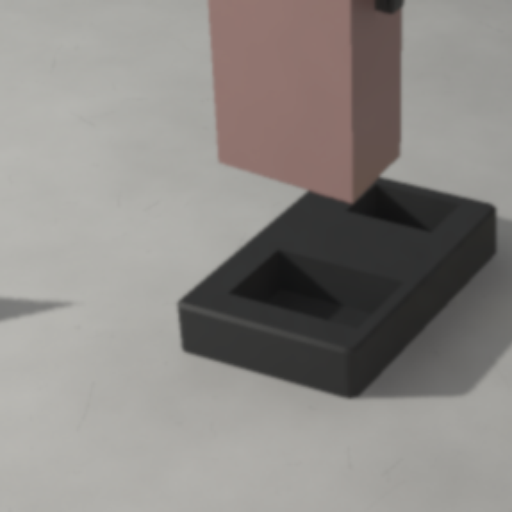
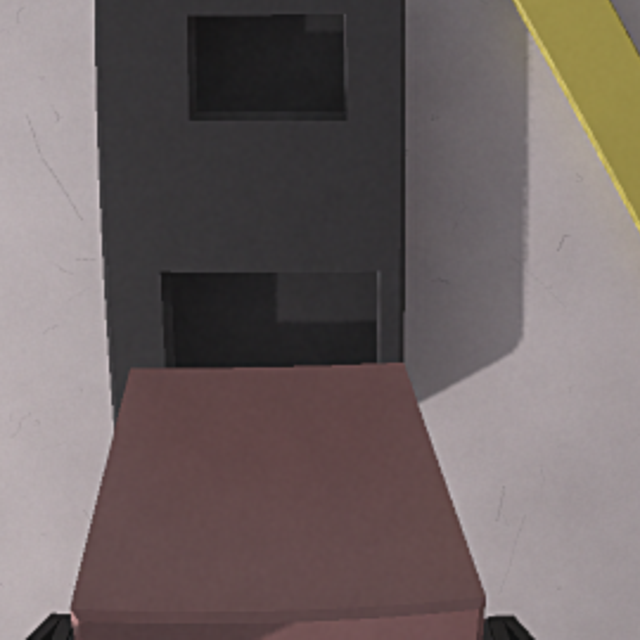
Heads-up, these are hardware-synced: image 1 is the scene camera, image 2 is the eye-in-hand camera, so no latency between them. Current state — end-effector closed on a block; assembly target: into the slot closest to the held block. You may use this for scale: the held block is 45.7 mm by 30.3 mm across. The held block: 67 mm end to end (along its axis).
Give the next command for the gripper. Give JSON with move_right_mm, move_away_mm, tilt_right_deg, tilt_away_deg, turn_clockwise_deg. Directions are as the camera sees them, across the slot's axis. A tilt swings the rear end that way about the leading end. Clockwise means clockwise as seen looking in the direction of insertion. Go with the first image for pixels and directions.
{"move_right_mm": -0.1, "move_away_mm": 2.4, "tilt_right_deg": -1, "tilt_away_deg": 4, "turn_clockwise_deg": 0}
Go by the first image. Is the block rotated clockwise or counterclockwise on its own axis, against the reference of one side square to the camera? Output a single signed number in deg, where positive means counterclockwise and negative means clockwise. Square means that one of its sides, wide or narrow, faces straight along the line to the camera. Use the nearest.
-31
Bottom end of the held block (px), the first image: (310, 161)
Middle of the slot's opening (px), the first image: (316, 287)
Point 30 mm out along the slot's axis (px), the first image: (312, 202)
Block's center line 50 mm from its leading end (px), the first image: (305, 7)
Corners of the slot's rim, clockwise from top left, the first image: (227, 293), (278, 249), (404, 282), (357, 328)
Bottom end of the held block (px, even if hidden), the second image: (269, 442)
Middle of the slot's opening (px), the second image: (271, 341)
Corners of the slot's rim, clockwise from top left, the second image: (160, 271), (380, 271), (380, 405), (167, 404)
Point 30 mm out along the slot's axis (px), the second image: (265, 397)
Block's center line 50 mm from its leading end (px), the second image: (277, 623)
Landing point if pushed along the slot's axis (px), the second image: (278, 350)
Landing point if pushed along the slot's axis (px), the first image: (317, 291)
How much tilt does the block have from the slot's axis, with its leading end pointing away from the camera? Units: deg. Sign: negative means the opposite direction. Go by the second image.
-3
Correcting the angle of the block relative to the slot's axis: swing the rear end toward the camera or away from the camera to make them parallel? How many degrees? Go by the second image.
Toward, 3°
